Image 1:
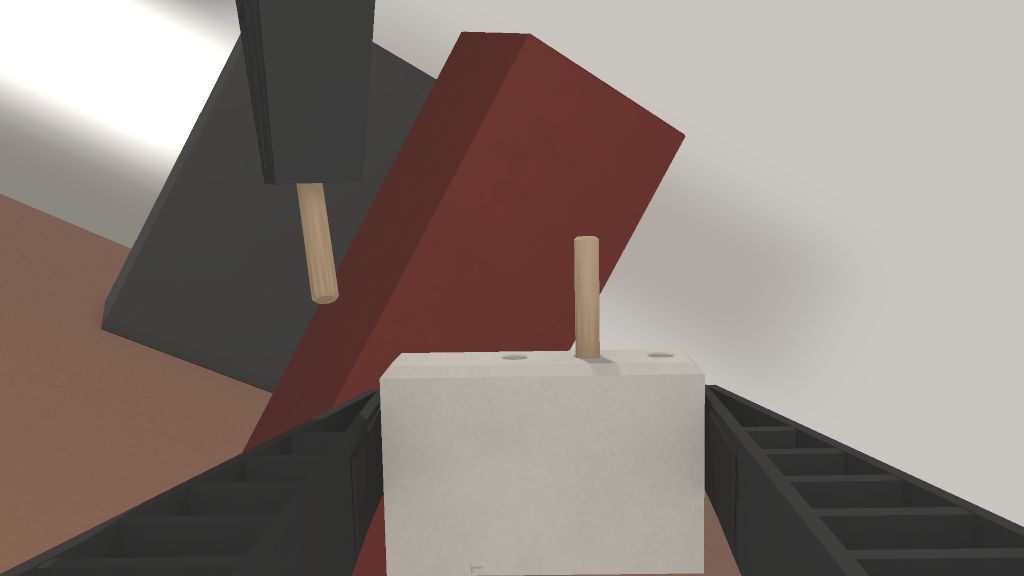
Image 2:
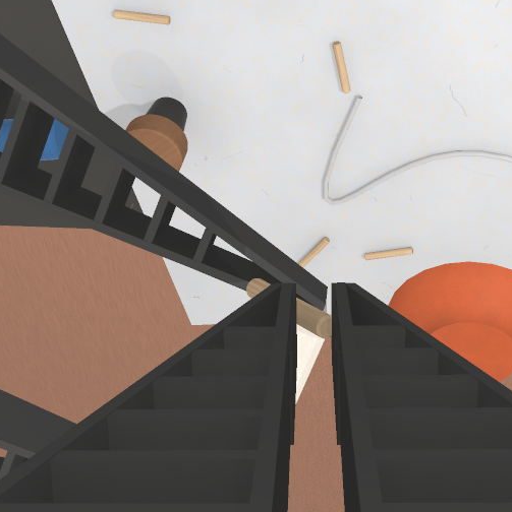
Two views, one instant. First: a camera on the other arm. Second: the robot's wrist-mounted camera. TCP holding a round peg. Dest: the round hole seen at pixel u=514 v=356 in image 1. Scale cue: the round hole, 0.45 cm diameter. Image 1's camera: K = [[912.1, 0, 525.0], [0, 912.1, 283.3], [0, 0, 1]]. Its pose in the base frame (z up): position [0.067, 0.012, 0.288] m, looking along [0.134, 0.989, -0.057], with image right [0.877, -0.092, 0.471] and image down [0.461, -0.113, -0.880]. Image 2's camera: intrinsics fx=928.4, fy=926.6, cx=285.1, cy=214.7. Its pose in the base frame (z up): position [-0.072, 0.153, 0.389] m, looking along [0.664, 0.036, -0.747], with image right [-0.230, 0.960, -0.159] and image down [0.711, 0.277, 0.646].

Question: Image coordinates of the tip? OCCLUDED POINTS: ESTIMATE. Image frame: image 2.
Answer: (254, 287)
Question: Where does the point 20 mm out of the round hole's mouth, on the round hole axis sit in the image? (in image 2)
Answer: (254, 455)
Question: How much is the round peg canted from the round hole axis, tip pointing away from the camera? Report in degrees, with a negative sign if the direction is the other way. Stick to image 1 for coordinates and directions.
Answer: -30
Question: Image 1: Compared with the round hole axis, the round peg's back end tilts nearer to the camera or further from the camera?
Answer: Further
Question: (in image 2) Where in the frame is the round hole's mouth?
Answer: (260, 412)
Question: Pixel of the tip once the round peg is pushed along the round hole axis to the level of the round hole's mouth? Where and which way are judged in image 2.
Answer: (258, 271)
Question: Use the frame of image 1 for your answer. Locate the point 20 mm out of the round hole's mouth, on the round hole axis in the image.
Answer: (512, 241)
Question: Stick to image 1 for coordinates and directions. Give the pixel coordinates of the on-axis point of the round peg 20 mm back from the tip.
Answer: (310, 189)
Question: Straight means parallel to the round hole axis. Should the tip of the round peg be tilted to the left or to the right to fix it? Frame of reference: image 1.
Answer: The tip should be tilted to the left.
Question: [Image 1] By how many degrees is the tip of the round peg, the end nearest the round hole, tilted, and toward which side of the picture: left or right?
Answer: 8° to the right
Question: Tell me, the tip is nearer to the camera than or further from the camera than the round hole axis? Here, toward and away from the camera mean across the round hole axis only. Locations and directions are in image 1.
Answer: Nearer
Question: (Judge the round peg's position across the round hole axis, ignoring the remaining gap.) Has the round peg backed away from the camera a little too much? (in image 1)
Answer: No
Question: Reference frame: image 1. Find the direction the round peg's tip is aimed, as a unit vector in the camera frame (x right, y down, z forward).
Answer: [0.21, 0.91, -0.37]
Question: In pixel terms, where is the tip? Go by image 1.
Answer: (325, 299)
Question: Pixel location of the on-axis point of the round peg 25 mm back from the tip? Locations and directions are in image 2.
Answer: (320, 323)
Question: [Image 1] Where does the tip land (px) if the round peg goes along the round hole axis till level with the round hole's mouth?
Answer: (329, 374)
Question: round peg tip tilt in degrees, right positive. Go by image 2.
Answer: -30
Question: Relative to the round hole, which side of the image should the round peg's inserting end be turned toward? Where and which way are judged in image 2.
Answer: Right
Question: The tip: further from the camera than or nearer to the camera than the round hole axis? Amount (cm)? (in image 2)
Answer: Nearer, 3.1 cm
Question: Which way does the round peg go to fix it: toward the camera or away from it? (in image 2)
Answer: Away from the camera, 31 mm.
